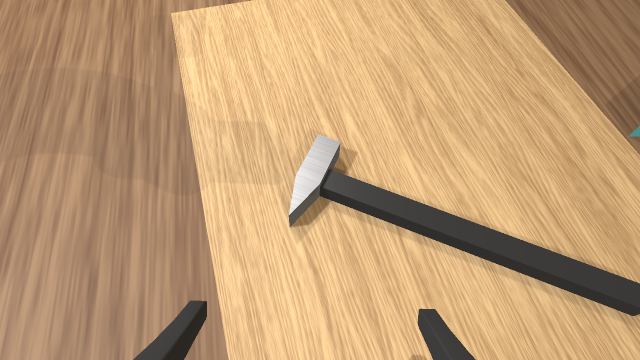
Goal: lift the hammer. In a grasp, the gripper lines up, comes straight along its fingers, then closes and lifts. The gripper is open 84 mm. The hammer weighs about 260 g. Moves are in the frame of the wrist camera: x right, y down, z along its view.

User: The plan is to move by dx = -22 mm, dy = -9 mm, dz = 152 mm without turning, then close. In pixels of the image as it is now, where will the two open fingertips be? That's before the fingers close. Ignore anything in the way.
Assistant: [234, 235] and [342, 239]

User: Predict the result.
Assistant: The fingers miss it, and close on air.

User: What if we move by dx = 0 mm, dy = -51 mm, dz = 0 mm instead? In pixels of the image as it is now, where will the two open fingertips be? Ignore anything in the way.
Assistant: [207, 179] and [418, 187]

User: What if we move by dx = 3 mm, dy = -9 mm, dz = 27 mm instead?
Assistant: [229, 272] and [410, 278]

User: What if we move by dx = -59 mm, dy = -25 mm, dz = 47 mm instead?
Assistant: [118, 231] and [282, 237]

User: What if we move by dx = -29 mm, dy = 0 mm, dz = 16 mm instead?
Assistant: [151, 297] and [343, 304]

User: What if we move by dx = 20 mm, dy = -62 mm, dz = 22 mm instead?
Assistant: [264, 156] and [449, 163]

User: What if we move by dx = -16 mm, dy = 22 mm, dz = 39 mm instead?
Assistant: [196, 327] and [366, 333]

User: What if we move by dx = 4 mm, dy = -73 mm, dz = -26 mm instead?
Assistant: [198, 113] and [450, 123]
